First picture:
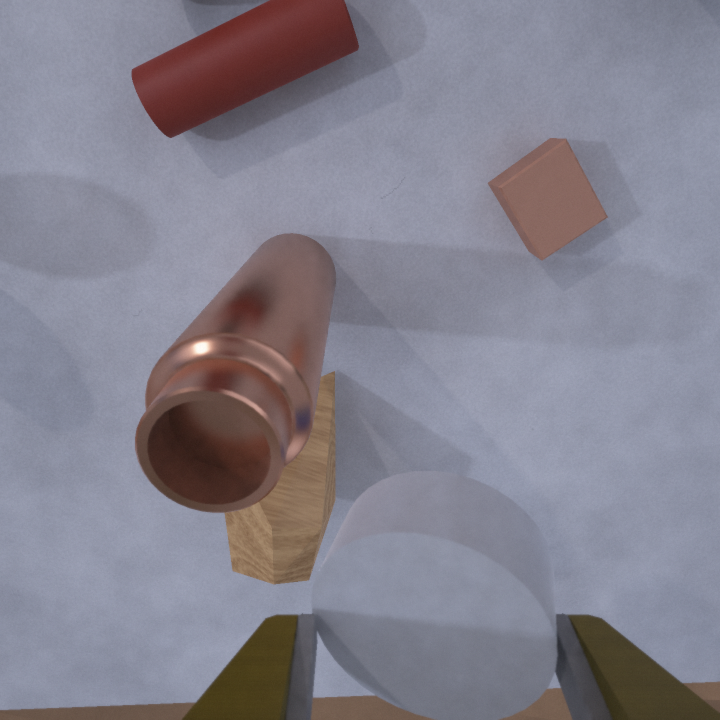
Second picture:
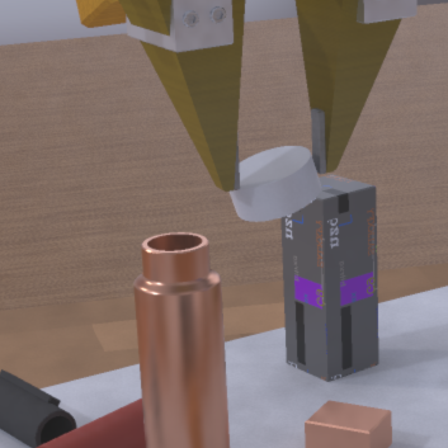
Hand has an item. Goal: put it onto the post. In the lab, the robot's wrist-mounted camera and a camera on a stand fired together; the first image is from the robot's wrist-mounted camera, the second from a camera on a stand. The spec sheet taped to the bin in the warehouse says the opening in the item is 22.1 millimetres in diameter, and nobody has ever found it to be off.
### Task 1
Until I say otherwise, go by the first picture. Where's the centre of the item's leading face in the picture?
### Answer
[442, 559]
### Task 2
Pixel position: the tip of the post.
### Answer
[209, 454]
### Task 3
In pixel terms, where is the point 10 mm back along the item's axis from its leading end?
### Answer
[428, 623]
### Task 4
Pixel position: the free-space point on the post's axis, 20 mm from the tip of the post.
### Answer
[156, 566]
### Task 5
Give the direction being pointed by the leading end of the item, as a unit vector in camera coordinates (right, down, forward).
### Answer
[0.29, -0.37, 0.88]
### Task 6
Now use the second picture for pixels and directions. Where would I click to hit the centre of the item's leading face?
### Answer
[279, 200]
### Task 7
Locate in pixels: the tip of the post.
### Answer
[174, 242]
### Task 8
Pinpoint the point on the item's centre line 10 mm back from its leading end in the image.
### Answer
[268, 170]
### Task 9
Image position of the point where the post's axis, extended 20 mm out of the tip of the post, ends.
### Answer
[170, 177]
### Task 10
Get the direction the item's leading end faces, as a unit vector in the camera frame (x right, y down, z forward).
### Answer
[0.35, 0.85, 0.40]
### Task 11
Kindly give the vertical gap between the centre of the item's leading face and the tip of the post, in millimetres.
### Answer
9.7 mm
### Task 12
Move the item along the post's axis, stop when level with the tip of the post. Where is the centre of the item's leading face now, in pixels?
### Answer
[280, 231]
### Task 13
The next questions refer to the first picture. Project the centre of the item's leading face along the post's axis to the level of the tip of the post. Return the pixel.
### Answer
[432, 508]
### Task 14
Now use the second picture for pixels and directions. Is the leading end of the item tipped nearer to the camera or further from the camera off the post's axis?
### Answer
Further
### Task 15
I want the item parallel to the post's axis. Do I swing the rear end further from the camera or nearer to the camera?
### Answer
Further
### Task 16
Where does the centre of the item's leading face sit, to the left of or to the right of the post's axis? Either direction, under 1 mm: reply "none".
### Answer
Right
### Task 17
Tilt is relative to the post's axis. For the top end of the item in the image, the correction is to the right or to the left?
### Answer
right
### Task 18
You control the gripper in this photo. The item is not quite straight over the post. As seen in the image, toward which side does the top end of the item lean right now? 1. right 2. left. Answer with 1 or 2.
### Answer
2
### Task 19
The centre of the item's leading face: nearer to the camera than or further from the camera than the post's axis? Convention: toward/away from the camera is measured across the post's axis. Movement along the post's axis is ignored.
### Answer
Further
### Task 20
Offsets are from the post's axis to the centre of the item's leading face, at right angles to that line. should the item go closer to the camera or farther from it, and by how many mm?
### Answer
closer to the camera, 5.2 mm
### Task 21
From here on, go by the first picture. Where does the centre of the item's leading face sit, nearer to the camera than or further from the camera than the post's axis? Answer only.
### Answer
Further
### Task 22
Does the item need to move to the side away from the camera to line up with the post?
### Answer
No
